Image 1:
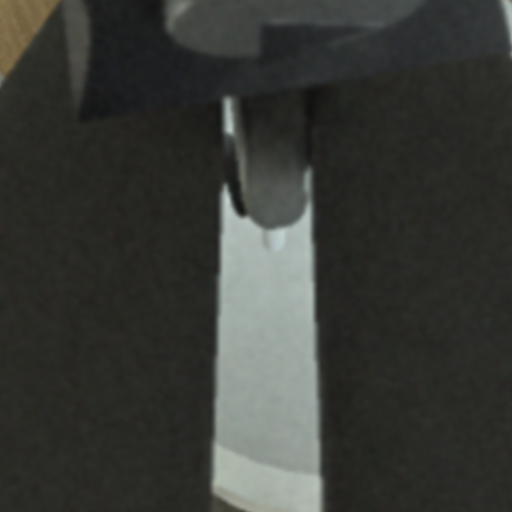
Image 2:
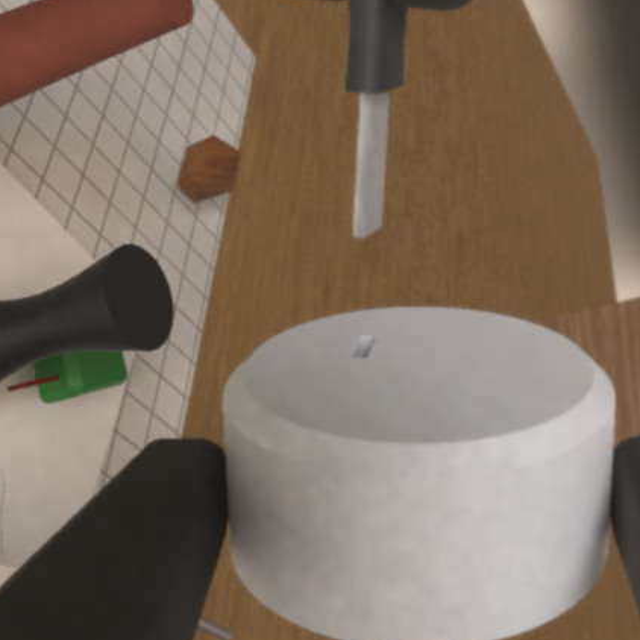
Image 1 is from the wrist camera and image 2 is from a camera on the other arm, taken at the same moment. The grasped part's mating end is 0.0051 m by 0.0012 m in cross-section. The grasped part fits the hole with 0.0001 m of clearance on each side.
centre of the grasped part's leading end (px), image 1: [268, 204]
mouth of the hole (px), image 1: [233, 173]
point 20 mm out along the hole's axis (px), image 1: [204, 86]
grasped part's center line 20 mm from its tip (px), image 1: [266, 97]
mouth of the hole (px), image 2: [363, 346]
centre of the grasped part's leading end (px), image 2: [367, 231]
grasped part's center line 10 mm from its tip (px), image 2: [373, 113]
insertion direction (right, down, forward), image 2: [0.00, 0.97, 0.23]
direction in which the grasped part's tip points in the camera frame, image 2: [-0.06, 0.97, 0.23]
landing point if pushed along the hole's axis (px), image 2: [369, 369]
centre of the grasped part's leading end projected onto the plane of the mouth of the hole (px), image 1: [280, 249]
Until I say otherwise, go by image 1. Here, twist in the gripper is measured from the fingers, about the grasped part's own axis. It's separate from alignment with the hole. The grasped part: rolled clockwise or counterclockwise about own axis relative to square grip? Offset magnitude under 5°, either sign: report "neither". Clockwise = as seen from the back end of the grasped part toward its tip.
counterclockwise
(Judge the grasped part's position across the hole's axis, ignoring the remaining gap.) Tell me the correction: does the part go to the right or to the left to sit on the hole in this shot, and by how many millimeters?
To the left, 3.0 millimeters
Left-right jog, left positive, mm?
3.0 mm
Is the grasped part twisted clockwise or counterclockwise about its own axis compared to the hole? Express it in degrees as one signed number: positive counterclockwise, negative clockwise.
-10
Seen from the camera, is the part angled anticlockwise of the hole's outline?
No
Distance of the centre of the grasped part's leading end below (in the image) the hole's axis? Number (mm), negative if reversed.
4.5
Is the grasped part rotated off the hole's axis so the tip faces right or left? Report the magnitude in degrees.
3° left
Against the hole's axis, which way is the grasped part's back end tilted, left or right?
right
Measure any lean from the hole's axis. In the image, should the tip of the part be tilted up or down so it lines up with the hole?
up
